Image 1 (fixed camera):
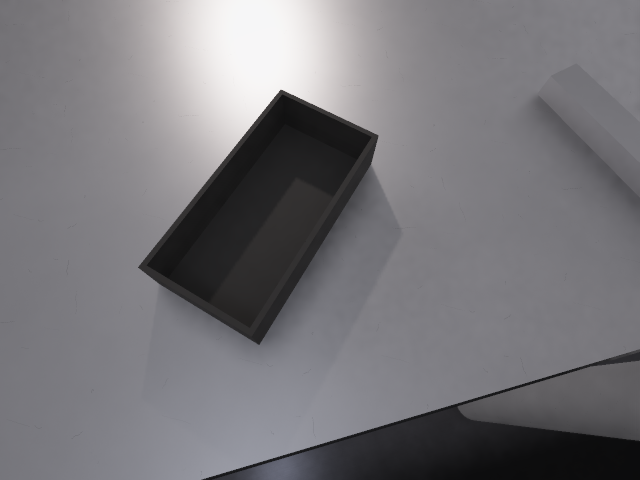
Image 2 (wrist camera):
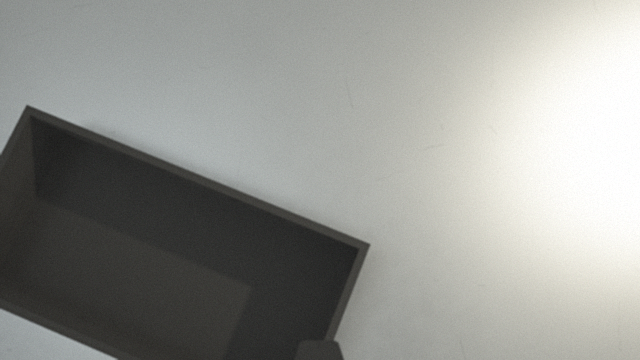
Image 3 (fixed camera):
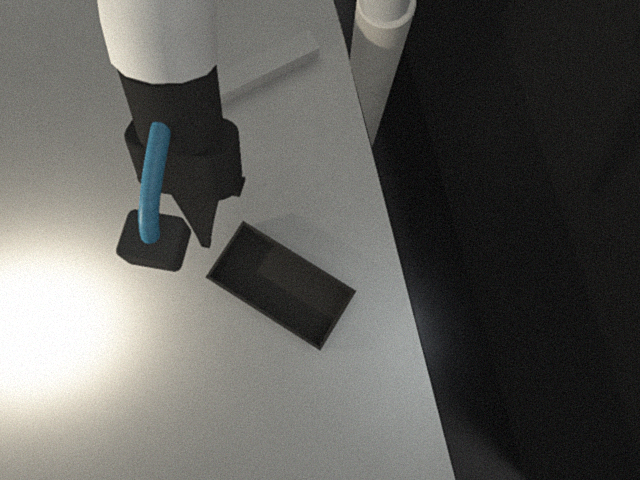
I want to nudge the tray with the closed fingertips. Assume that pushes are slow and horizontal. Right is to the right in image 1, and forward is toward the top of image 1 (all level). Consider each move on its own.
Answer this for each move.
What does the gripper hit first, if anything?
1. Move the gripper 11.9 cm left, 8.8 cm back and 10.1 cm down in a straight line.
Nothing
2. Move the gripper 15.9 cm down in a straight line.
The tray
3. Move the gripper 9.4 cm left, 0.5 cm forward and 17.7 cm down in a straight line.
The table
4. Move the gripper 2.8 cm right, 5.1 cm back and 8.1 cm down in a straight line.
Nothing
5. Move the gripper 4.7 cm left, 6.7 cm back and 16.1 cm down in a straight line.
The tray
